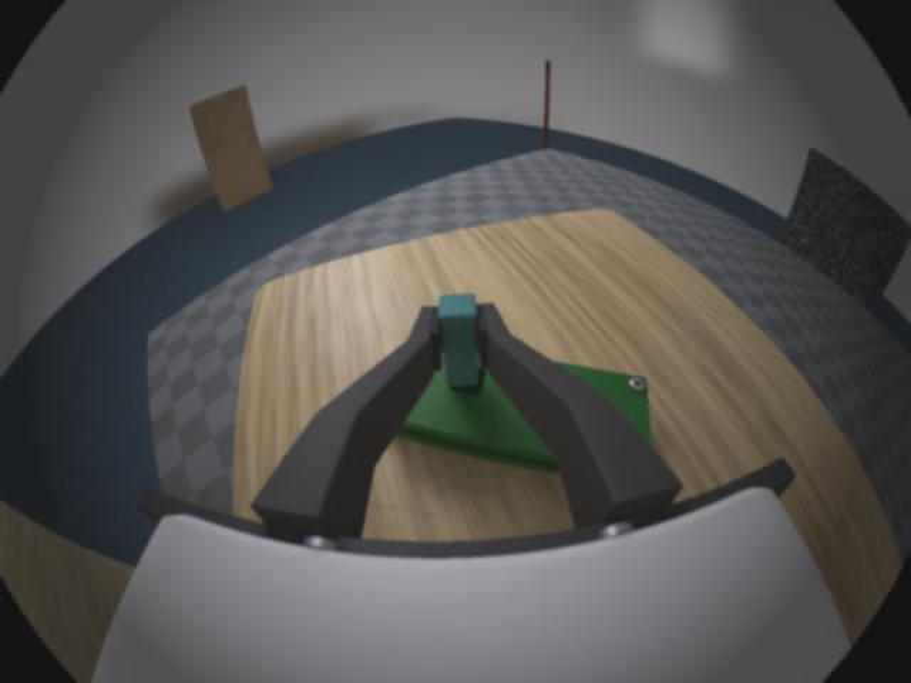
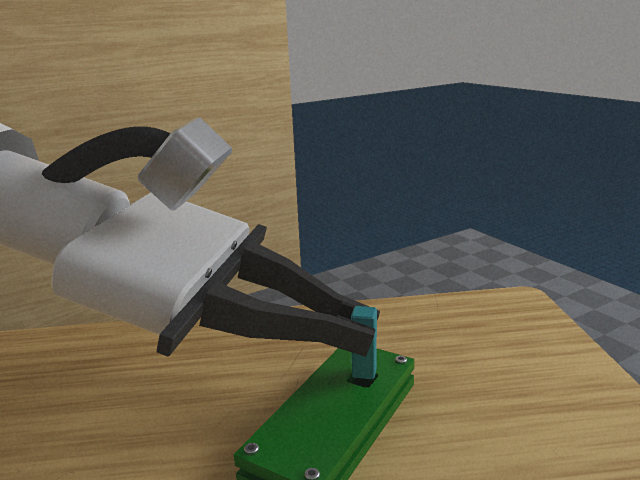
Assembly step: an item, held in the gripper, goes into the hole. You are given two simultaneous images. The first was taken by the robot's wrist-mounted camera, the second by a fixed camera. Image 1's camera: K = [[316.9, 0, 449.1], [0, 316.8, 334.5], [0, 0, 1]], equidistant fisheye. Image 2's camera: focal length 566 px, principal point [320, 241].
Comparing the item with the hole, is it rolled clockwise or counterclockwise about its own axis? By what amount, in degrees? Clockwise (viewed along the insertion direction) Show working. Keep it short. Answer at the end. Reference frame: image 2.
Across its tip, its midline runs from [354, 371] to [374, 373]
Matched to the hole, that would run from [355, 370] to [373, 375]
So it's rolled about 18° counterclockwise
=> 18 degrees counterclockwise

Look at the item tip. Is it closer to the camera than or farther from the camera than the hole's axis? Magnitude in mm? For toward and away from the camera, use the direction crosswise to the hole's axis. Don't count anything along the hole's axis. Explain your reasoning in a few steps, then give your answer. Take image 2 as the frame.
Image 2: tip at [364, 372], hole at [362, 377]
Image 1: tip at [462, 375], hole at [467, 378]
Let g be the gap along the axis, d the offset away from image 2's camera, and s the offset to the right in image 2
s ≈ 1.2 mm
In image 2 it looks 2.4 mm out along the axis: 0.81 g + 0.59 d = 2.4
In image 1 it looks -2.2 mm across the axis (right is positive): -0.98 d - 0.19 s = -2.2
Solving: g = 1.5 mm, d = 2.0 mm
=> 2.0 mm farther

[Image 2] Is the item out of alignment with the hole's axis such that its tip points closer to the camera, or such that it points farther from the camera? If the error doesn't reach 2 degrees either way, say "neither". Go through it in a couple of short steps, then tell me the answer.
If it were straight, the item would be seen about 55° from end-on
It's seen about 55° from end-on
Its top leans 55 - 55 = 0°
=> neither

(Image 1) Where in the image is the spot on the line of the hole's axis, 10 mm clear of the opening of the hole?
[467, 362]

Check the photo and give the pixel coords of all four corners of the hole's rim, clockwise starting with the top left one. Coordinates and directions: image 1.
[456, 363], [486, 369], [479, 395], [447, 388]

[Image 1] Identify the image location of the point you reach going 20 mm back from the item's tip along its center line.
[459, 339]

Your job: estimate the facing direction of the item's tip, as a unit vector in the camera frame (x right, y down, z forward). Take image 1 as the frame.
[0.07, 0.70, 0.71]

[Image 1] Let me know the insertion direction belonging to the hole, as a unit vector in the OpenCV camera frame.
[0.06, 0.70, 0.72]

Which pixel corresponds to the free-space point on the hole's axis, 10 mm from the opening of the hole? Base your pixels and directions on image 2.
[361, 361]

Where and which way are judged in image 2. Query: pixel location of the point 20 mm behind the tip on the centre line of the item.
[364, 338]

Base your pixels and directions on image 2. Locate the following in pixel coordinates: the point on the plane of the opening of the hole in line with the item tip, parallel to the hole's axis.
[364, 375]

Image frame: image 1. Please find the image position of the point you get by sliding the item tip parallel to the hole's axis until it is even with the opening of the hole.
[462, 377]
